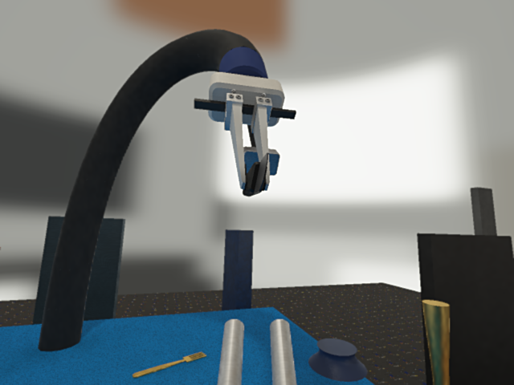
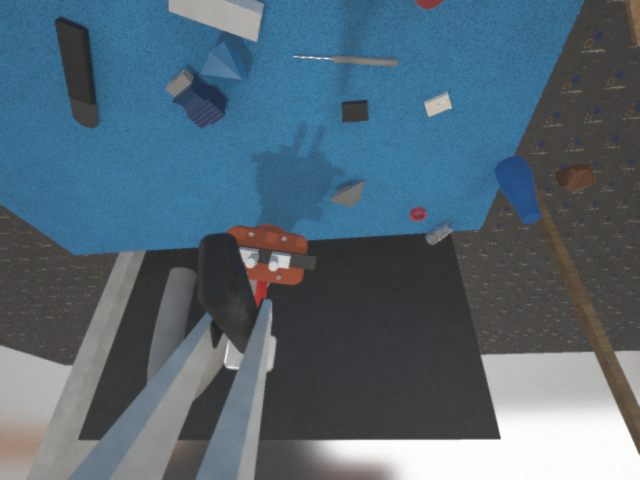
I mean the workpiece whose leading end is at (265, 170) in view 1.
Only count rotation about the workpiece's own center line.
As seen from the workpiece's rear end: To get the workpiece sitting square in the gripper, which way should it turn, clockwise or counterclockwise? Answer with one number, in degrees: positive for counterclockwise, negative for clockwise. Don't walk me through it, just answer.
-9.1
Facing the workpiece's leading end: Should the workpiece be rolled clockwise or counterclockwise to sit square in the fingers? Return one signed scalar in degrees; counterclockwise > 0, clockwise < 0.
9.1
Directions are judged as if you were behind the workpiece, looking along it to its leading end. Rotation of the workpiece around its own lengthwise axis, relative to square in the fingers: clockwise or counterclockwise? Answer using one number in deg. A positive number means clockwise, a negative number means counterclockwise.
-9.1
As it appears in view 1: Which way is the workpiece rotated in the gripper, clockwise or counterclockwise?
Clockwise
